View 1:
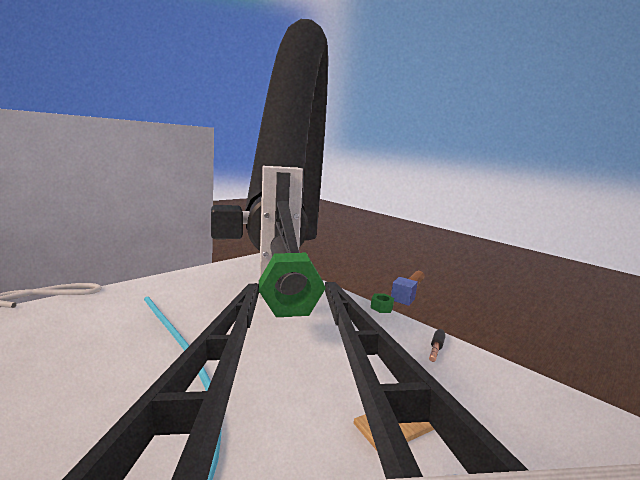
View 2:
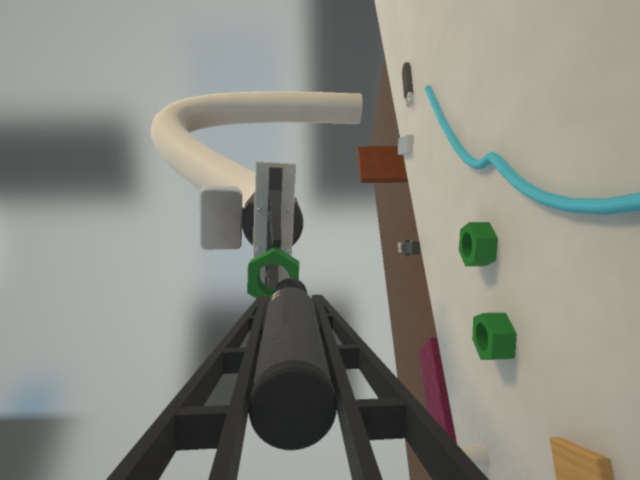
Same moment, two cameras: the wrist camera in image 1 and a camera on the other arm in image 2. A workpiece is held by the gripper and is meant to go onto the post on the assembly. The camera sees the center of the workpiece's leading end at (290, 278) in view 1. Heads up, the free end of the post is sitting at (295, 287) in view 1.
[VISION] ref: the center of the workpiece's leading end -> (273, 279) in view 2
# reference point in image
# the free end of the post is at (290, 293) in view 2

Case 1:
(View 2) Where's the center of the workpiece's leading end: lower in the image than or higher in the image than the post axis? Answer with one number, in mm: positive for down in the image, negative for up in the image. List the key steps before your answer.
Leading end at (273, 279), post at (290, 293)
Gap along the axis ≈ 11.9 mm
Pushed straight on, it lands at (272, 285)
Its miss has a component of 8.4 px up in the image
Scale that way ≈ 2.08 px/mm
Offset = 8.4 / 2.08 = 4.0 mm
Answer: -4.0
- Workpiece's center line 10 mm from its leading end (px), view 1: (292, 286)
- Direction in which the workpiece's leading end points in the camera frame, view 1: [-0.16, -0.23, 0.96]
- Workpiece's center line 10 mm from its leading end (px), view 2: (274, 275)
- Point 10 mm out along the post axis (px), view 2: (290, 288)
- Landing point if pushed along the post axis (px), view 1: (288, 271)
